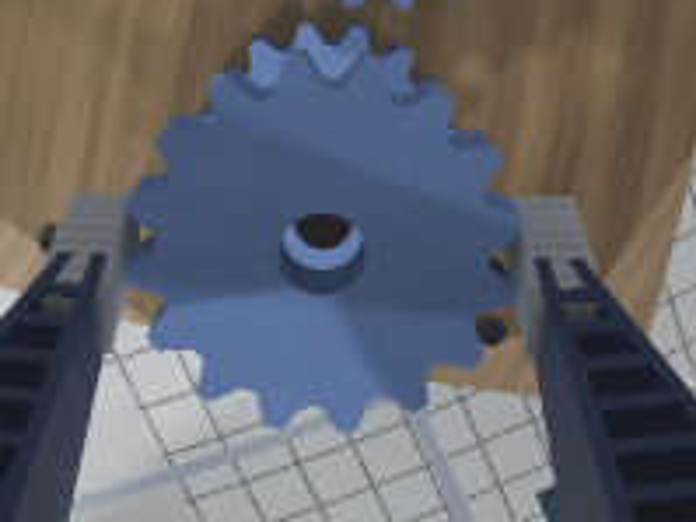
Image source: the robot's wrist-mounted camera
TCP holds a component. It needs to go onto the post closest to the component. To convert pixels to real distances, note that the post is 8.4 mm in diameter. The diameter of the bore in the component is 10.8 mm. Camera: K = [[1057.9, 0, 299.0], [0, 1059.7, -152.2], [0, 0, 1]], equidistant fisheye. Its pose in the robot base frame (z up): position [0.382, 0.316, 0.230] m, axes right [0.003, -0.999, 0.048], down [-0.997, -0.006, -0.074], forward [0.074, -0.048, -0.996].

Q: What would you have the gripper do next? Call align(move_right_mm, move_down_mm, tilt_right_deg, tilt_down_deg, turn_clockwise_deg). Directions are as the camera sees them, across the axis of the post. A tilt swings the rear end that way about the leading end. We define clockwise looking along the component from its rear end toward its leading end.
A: align(0.1, 0.8, 0, 0, 0)
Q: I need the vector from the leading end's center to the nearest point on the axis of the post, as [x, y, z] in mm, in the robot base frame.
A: [-0.8, -0.1, 0.0]
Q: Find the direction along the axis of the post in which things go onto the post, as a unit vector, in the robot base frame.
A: [-0.02, -0.08, -1.00]
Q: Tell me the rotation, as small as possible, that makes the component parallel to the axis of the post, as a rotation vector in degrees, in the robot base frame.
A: [0, 0, 0]
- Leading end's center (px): (322, 231)
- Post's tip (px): (323, 221)
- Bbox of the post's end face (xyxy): [293, 193, 352, 249]
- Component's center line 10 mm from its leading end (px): (322, 252)
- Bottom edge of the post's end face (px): (323, 249)
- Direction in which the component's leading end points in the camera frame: [0.03, 0.09, 1.00]
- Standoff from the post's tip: 8.1 mm
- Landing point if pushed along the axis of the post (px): (322, 216)
